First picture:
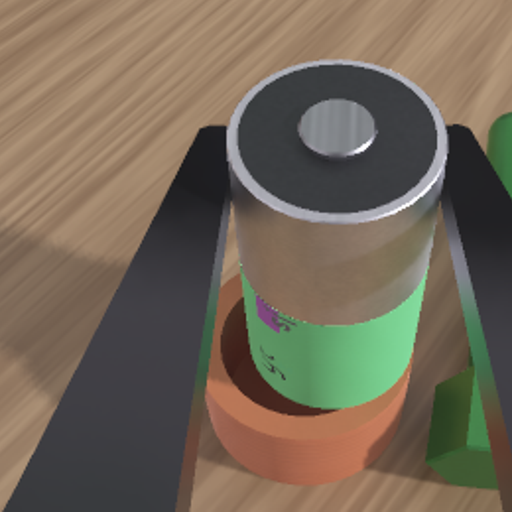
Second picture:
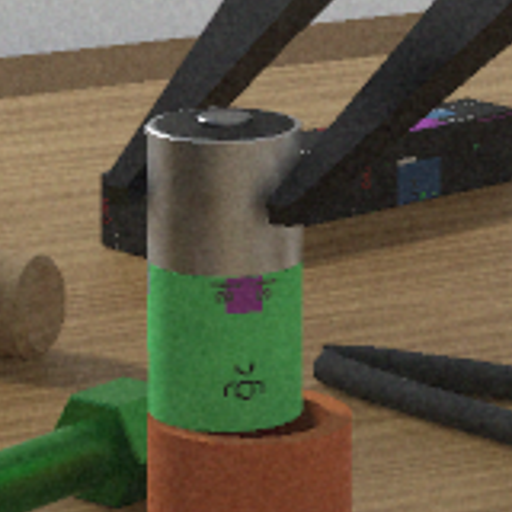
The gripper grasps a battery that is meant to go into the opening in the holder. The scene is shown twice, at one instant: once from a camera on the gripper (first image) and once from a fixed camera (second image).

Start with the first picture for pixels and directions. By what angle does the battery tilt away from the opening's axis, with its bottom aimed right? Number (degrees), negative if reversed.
0
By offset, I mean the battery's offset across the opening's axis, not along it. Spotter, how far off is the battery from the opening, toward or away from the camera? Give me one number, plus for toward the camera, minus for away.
-0.7 mm
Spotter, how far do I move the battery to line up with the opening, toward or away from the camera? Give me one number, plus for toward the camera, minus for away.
+0.7 mm
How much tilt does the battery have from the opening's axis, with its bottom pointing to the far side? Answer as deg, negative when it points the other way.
0
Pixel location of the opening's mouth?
(304, 341)
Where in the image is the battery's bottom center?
(331, 337)
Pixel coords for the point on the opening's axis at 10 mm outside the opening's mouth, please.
(303, 311)
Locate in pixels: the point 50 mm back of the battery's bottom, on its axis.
(337, 132)
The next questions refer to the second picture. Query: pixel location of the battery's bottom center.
(225, 411)
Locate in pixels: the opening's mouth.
(249, 414)
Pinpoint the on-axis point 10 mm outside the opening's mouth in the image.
(249, 357)
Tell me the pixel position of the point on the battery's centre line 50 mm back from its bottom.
(224, 123)
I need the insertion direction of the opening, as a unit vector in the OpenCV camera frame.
[0.02, 0.97, 0.26]
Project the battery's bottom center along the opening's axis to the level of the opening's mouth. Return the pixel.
(225, 411)
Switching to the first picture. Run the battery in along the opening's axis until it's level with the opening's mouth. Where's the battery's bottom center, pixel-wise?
(331, 338)
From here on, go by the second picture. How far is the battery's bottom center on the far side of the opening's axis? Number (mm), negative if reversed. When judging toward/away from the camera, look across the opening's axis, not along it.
+1.4
